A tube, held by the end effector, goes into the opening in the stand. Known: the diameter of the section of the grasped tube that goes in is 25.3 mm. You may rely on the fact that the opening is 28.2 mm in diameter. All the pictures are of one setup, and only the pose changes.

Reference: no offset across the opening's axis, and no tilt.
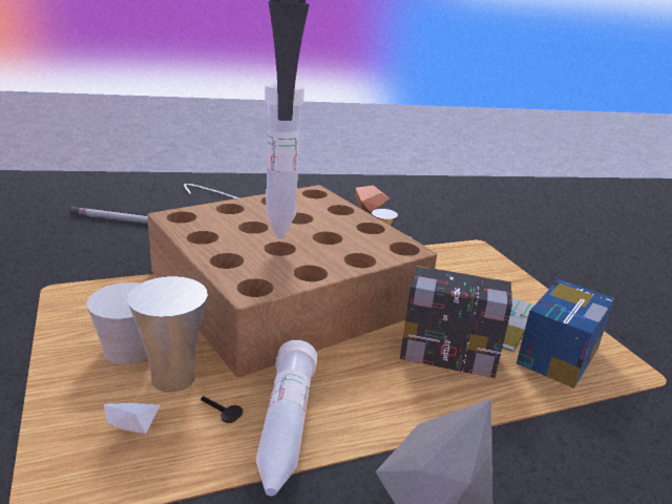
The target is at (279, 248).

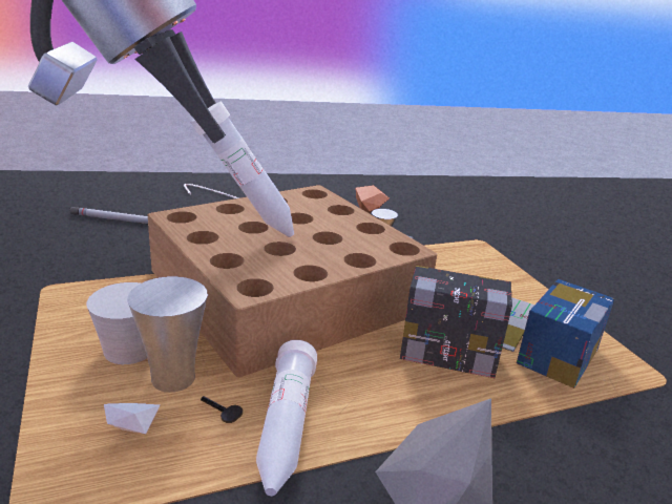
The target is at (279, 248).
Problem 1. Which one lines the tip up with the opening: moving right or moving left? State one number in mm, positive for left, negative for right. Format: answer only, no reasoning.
10
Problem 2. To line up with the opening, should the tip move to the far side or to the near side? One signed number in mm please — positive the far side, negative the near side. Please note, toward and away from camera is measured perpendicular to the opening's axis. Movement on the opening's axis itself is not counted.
-18
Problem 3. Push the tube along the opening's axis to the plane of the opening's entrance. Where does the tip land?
(291, 240)

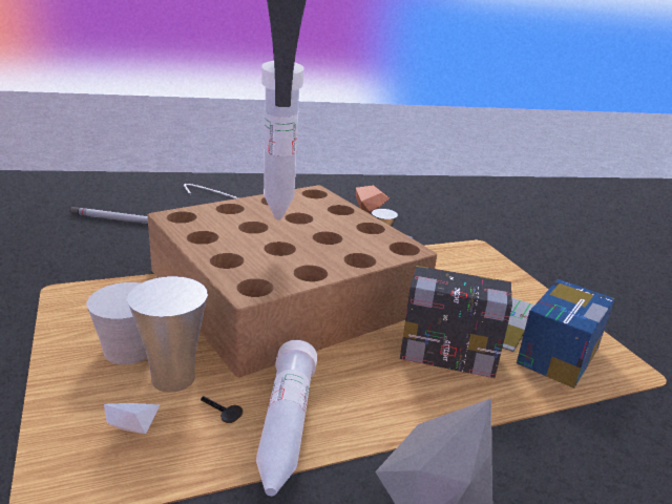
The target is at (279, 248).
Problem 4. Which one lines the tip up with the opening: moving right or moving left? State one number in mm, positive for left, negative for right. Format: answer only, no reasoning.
-2
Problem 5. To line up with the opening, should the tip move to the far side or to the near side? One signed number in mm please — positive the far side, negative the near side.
0
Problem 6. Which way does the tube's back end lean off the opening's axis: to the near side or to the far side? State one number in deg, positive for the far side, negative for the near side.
-9
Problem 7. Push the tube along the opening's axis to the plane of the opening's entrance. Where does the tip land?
(277, 248)

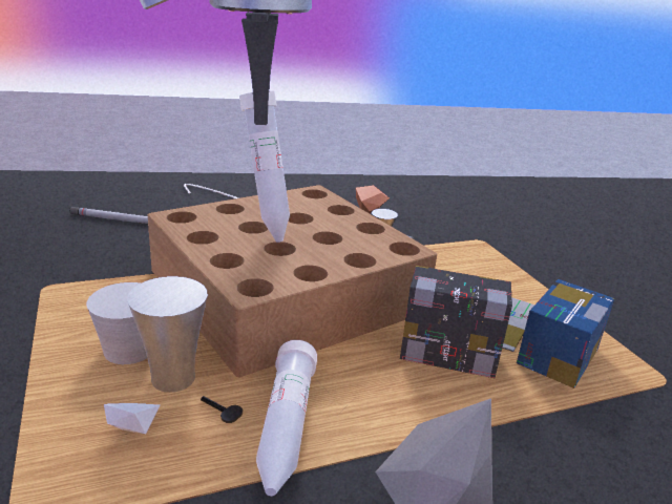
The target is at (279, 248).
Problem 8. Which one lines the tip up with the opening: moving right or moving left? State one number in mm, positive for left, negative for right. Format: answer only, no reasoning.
-1
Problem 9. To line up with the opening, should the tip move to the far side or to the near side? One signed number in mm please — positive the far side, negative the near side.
-12
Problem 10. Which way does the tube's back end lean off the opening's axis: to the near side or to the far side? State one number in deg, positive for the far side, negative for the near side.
18
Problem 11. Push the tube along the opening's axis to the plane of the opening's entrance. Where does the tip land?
(279, 242)

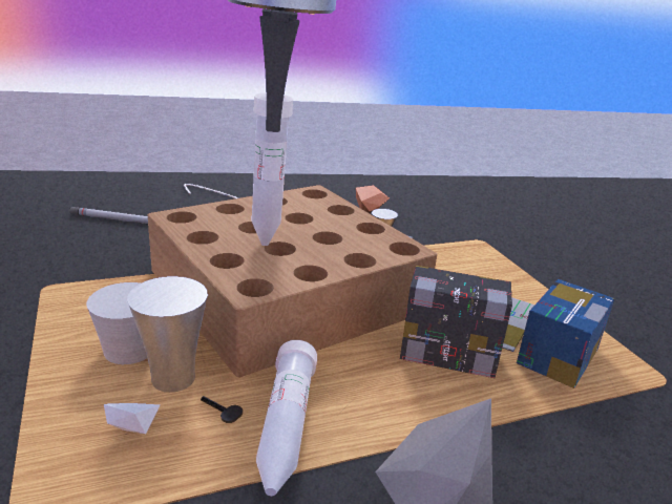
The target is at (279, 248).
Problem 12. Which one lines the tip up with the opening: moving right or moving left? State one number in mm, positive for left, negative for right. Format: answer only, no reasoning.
-13
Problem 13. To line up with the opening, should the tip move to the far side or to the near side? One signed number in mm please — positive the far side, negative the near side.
-7
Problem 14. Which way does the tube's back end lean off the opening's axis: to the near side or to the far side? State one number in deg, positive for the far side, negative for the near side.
0
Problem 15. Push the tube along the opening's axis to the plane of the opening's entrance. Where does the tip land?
(264, 244)

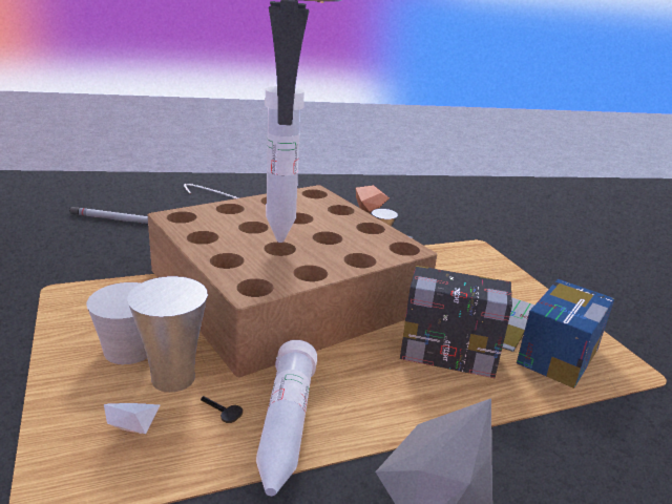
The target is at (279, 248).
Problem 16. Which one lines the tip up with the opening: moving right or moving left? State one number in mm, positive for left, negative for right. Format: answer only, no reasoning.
0
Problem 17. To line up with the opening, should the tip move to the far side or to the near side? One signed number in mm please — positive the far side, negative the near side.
0
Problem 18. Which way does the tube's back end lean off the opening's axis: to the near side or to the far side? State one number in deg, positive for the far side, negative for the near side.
0
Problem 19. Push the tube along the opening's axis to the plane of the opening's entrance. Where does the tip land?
(280, 248)

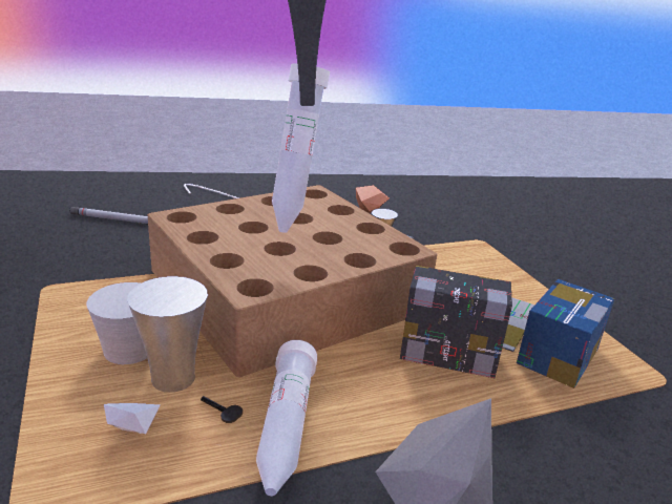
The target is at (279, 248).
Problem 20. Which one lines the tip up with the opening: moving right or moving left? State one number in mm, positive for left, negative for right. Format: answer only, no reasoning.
2
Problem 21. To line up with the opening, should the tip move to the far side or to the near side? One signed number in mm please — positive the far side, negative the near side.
31
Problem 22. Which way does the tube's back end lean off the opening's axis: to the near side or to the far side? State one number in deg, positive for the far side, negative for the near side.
17
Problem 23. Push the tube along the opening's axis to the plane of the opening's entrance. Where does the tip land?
(281, 265)

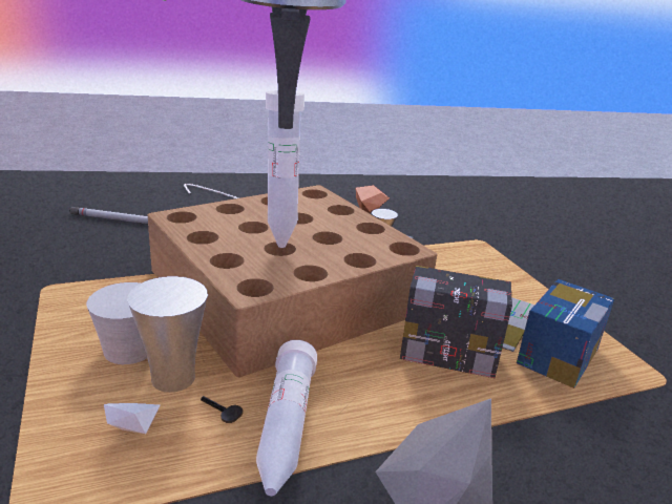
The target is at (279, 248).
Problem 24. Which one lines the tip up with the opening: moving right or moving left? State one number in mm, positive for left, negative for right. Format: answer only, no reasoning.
2
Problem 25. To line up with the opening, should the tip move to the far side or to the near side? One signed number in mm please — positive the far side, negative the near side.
5
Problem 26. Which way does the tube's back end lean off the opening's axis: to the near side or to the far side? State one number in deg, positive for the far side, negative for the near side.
4
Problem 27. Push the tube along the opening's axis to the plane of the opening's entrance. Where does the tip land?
(281, 251)
